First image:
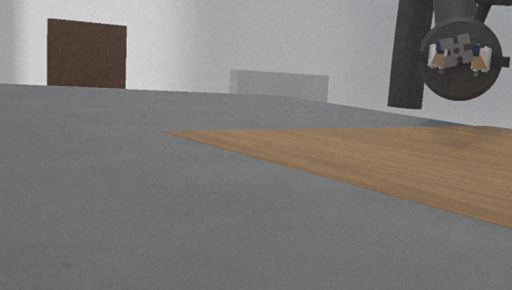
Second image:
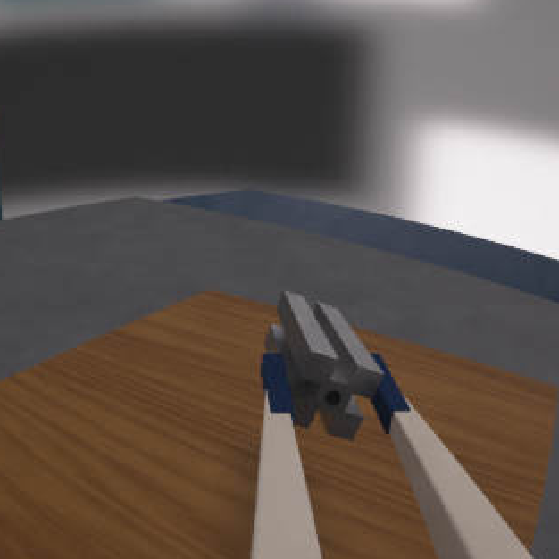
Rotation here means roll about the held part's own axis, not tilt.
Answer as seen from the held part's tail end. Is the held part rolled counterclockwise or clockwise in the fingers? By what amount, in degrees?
clockwise, 18 degrees
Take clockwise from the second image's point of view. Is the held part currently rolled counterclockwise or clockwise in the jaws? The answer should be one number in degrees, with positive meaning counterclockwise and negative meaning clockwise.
-18
